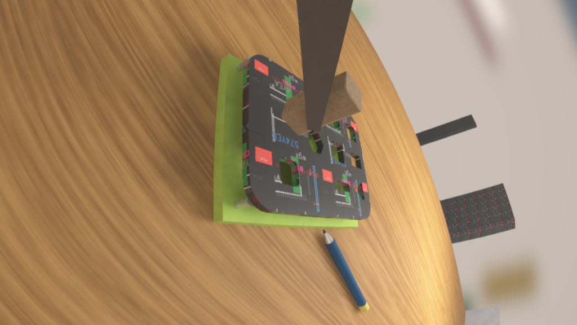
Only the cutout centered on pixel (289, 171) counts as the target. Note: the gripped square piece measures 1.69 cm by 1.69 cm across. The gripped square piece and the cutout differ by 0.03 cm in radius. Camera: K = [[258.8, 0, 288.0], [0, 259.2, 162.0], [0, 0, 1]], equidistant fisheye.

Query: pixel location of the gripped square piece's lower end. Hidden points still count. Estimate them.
(293, 117)
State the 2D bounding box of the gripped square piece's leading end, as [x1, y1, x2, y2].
[280, 98, 303, 136]
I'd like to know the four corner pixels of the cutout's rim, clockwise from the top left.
(279, 155), (297, 161), (299, 187), (281, 183)
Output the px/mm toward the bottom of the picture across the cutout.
1.6
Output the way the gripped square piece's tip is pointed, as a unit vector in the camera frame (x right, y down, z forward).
[-0.77, 0.25, 0.59]
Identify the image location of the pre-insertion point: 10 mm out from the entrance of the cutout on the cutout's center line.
(302, 167)
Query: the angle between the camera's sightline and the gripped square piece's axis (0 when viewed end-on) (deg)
58°
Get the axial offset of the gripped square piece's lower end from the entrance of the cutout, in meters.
0.023 m
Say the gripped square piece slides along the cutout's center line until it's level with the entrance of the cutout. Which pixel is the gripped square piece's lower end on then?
(264, 131)
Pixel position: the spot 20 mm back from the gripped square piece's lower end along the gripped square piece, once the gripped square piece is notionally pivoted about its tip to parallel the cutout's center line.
(322, 102)
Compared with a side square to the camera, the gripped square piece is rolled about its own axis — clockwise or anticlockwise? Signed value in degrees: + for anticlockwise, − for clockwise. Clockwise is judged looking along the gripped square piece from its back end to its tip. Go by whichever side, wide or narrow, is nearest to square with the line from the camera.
32
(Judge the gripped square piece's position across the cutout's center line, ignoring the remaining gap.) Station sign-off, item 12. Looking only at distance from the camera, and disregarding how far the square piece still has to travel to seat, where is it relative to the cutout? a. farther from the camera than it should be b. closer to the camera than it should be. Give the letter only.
b
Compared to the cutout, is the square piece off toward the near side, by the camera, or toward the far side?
Toward the near side, 8 mm.
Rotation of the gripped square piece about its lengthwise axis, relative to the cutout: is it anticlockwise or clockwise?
clockwise
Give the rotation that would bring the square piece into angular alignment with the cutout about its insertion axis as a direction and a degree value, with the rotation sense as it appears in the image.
anticlockwise 23 deg
